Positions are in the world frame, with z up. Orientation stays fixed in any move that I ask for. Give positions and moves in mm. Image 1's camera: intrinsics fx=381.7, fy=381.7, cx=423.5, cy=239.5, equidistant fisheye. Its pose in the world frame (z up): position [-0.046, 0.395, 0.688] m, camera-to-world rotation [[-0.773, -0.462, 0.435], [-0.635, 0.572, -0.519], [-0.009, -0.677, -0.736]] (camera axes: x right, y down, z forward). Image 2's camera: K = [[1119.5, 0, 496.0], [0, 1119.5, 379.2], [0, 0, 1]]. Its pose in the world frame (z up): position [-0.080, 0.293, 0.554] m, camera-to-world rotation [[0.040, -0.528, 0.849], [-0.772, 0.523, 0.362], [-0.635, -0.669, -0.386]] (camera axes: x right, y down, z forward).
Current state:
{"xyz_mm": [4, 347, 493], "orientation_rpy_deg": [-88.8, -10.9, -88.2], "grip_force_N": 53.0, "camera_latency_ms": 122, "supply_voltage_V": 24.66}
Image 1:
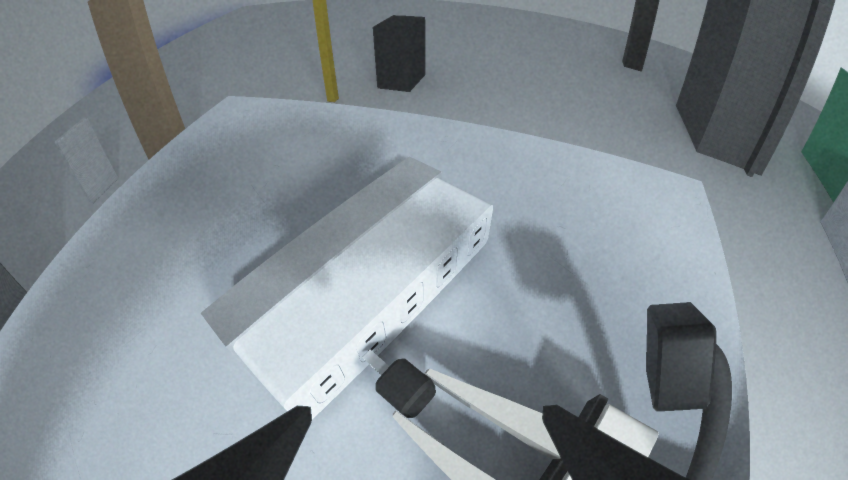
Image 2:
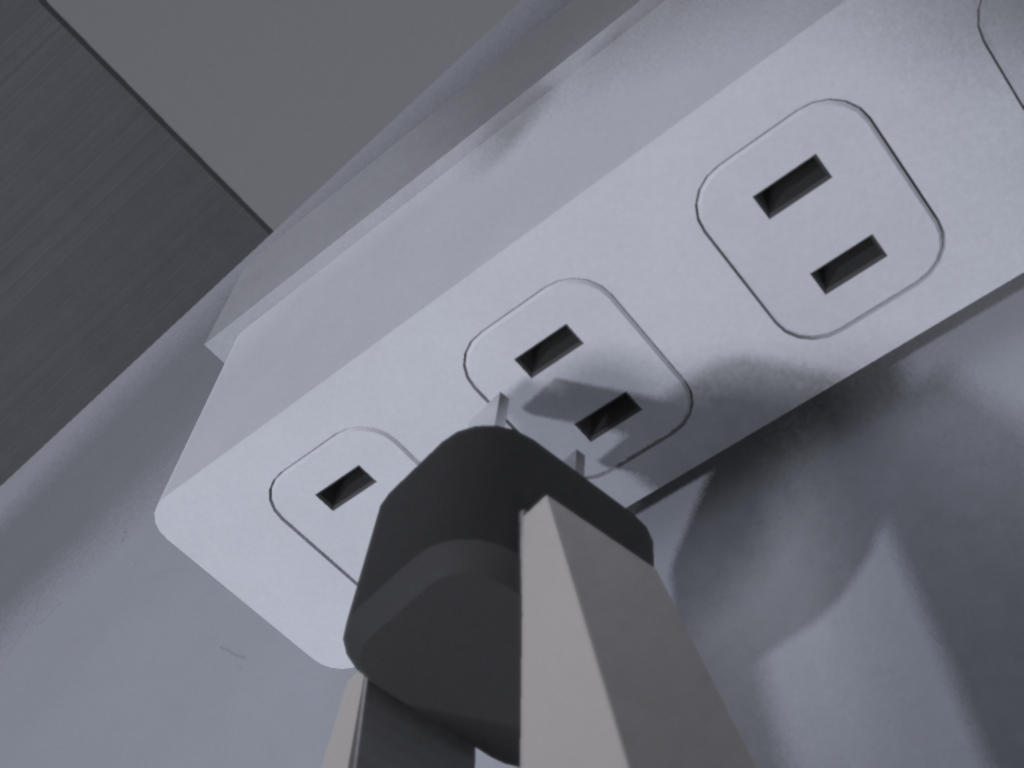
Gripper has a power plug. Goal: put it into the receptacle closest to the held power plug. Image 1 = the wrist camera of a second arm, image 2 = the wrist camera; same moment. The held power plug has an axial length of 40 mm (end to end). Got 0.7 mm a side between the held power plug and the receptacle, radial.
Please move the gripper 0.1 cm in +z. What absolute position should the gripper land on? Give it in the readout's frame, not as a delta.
[4, 347, 494]
